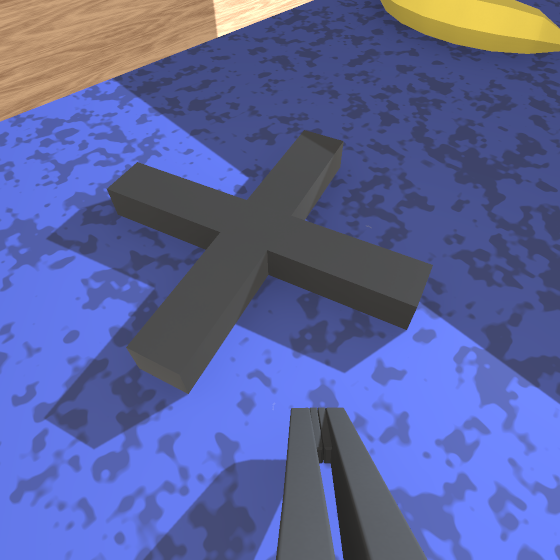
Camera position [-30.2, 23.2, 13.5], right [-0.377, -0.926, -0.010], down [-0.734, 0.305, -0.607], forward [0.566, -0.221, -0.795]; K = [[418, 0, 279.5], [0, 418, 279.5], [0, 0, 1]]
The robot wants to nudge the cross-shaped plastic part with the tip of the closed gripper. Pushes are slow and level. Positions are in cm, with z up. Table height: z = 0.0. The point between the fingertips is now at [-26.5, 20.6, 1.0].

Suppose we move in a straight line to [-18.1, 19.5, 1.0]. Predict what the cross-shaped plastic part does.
It slides along with almost no turn.

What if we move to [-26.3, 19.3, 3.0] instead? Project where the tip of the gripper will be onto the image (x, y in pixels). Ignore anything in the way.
[362, 365]

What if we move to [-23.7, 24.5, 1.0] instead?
[168, 380]

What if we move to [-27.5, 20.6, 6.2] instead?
[357, 365]

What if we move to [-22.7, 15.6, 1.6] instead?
[396, 263]
